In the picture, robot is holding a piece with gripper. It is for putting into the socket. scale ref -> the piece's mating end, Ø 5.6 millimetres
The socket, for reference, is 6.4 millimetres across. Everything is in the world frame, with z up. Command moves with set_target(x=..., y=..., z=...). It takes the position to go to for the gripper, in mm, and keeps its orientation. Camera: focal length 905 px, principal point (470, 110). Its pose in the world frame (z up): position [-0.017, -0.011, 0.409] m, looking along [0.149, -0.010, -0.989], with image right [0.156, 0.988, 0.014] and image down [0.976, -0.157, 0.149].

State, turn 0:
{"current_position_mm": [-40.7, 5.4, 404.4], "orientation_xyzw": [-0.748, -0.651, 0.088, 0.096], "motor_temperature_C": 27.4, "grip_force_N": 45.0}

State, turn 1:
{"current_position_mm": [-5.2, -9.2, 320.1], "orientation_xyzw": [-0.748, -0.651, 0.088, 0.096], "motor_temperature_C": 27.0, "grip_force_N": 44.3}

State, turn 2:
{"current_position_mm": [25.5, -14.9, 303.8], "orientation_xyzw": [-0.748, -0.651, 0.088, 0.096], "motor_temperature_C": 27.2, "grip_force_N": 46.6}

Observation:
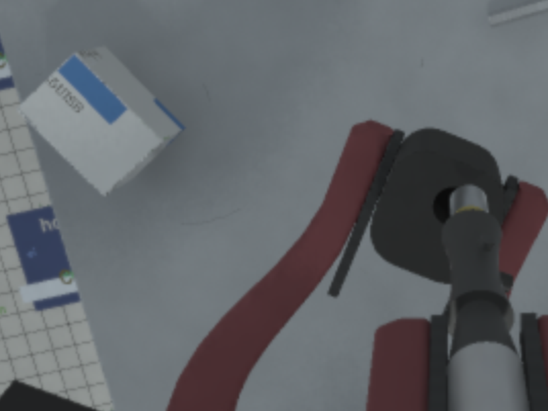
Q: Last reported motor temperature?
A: 27.2 C
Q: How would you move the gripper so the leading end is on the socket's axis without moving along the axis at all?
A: set_target(x=27.2, y=-17.5, z=303.8)
